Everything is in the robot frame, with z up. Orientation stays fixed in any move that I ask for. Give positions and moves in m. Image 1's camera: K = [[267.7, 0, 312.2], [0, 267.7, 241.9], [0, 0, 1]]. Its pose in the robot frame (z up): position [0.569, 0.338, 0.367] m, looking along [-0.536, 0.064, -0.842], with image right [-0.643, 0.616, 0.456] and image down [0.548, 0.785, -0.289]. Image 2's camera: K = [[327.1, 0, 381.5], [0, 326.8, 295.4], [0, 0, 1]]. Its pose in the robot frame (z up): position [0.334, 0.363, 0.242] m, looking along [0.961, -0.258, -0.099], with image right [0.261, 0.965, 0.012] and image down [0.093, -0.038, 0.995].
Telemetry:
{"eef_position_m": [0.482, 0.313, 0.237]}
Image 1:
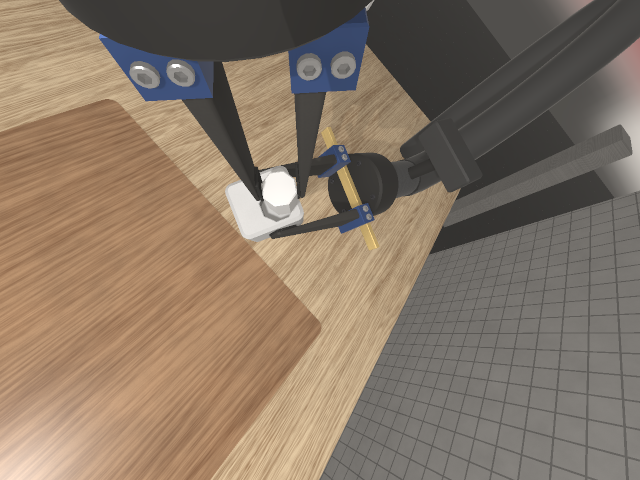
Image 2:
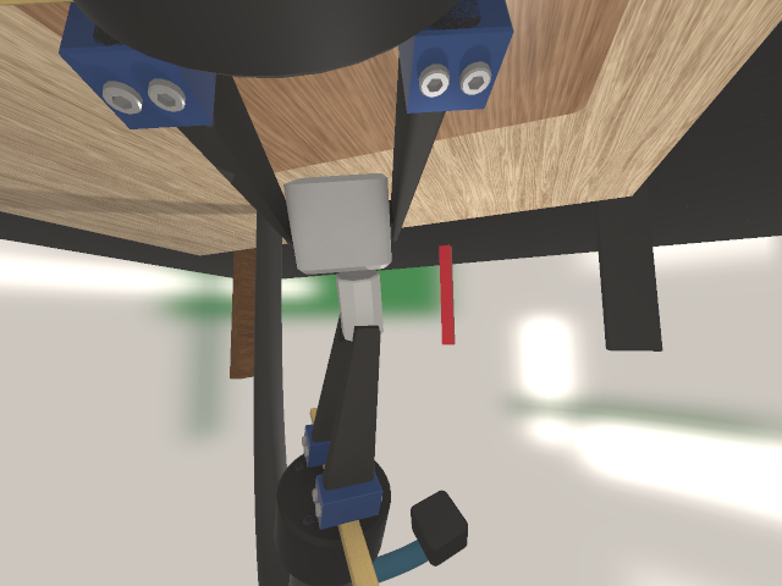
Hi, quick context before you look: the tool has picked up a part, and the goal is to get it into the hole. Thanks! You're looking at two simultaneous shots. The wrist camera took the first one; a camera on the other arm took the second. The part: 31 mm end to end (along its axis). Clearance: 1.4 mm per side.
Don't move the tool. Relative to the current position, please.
[0.000, 0.000, 0.000]
